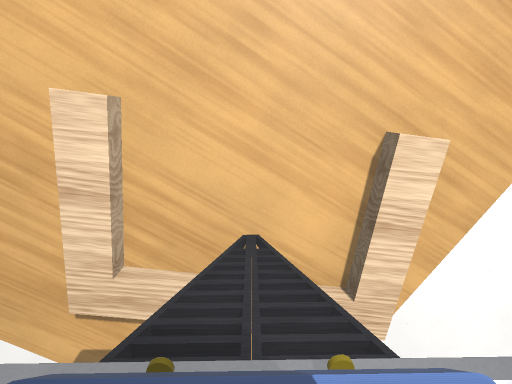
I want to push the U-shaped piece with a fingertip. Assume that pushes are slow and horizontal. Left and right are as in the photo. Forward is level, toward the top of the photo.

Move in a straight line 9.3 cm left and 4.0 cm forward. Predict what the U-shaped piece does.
It slides along with almost no turn.
